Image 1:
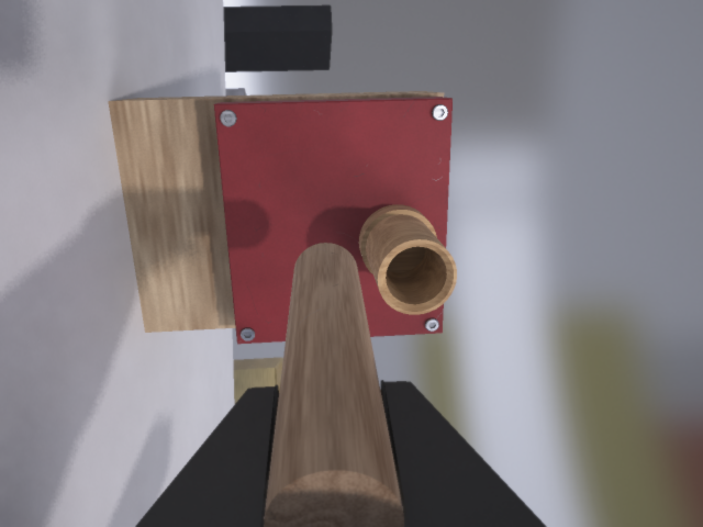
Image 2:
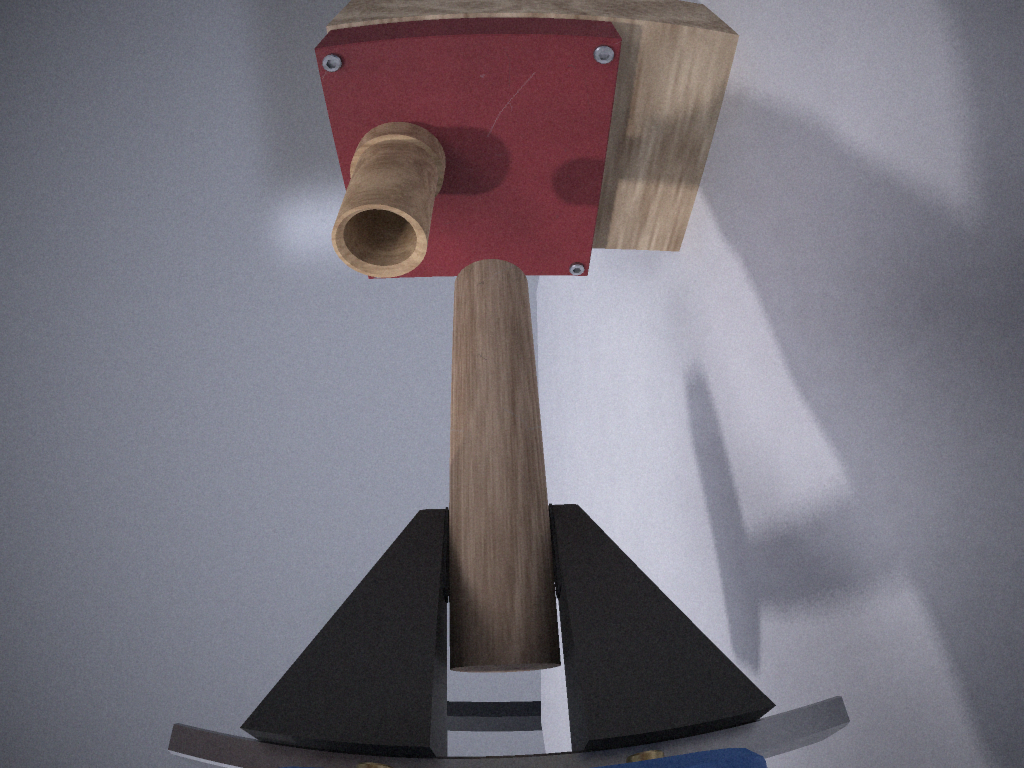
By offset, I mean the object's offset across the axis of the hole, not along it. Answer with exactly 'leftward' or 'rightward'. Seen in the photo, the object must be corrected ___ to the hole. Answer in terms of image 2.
leftward

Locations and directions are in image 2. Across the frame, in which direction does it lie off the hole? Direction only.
right

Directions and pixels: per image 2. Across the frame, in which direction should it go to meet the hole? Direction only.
left

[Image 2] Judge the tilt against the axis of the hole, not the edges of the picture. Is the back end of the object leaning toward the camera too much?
Yes

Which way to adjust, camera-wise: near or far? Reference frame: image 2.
Near.

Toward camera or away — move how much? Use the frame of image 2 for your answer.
1 mm toward the camera.
